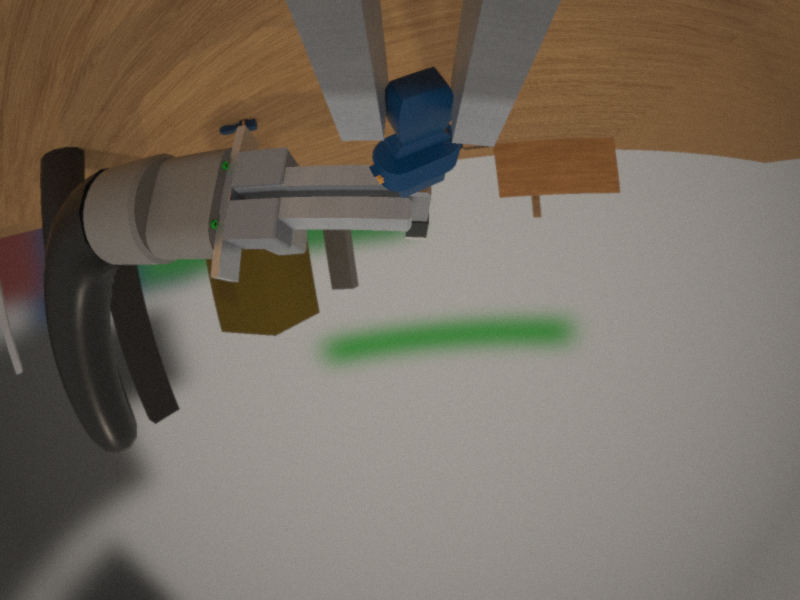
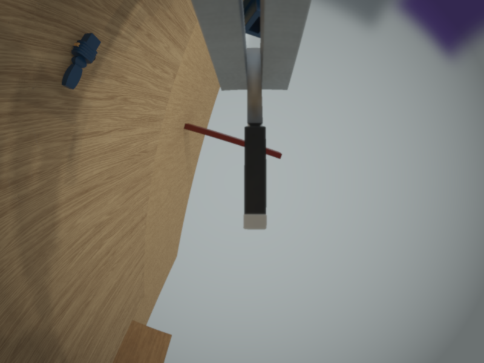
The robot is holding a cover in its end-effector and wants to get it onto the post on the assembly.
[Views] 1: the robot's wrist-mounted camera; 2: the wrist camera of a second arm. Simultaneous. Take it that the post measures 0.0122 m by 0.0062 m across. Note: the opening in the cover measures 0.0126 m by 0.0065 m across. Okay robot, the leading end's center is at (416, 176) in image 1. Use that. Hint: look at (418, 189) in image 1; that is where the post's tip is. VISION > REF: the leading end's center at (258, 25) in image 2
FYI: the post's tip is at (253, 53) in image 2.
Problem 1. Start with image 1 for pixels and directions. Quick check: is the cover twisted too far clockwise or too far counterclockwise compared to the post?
counterclockwise
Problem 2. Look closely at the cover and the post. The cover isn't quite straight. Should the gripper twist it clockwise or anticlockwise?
clockwise
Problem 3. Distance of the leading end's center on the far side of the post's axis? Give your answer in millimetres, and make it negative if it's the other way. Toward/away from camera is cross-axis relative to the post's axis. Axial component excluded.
-3.3
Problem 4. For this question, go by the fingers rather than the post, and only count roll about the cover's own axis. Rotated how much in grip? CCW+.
+29°
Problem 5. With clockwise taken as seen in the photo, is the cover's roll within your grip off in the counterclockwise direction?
Yes
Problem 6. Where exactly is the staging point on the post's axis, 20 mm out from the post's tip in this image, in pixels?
(419, 170)
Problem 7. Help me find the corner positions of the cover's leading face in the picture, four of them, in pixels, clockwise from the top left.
(387, 172), (429, 154), (445, 180), (402, 199)
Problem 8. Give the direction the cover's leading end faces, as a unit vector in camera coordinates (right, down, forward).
[0.03, 0.05, 1.00]
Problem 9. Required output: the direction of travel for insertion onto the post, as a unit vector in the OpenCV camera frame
[0.03, 0.05, 1.00]
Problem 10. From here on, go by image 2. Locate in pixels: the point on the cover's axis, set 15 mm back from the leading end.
(257, 10)
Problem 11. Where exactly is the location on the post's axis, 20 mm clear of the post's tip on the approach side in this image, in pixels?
(252, 28)
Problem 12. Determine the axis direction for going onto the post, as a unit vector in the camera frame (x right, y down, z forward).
[-0.01, 1.00, -0.05]
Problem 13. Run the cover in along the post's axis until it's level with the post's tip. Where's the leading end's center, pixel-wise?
(260, 51)
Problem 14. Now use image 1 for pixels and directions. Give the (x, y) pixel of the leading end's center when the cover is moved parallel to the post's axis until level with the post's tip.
(415, 195)
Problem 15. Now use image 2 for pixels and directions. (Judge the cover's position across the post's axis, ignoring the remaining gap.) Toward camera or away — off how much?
1.1 mm toward the camera.
